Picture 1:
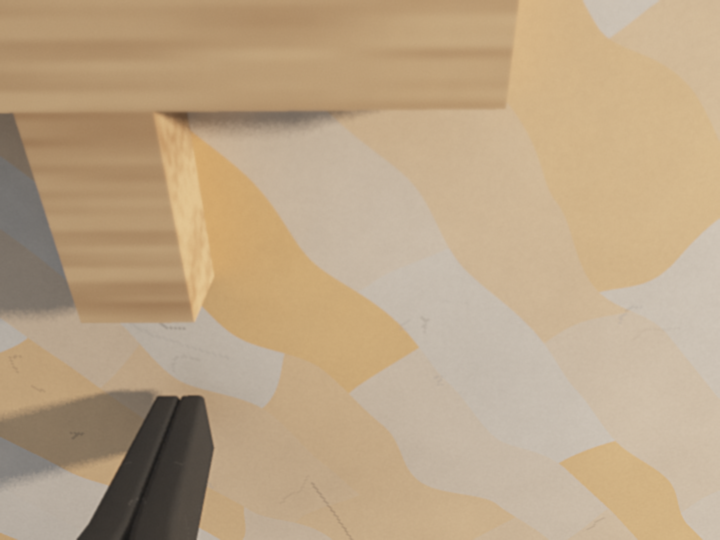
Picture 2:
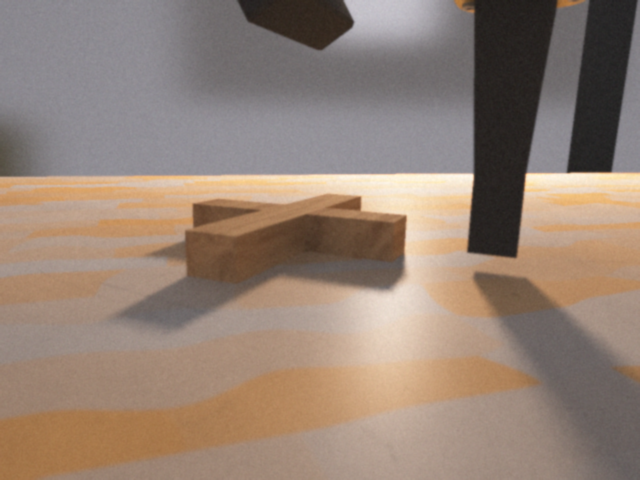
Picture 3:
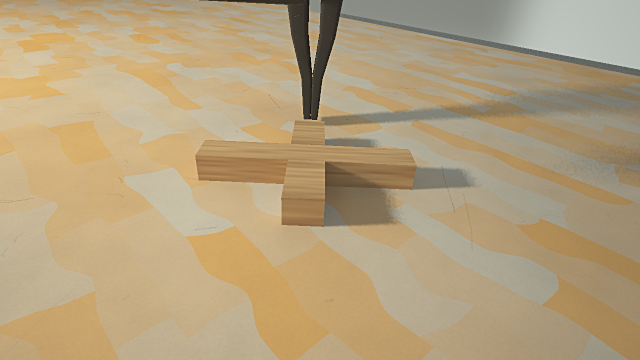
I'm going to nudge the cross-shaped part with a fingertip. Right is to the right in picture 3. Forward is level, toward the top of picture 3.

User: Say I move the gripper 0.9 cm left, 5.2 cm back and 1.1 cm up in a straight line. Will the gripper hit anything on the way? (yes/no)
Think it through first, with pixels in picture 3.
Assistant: Path of the gripper's tip: [310, 115] to [291, 130]
Height above the table: 0.5 cm to 1.6 cm
After 2.5 cm, a finger hits the cross-shaped part at [304, 126].
Answer: yes
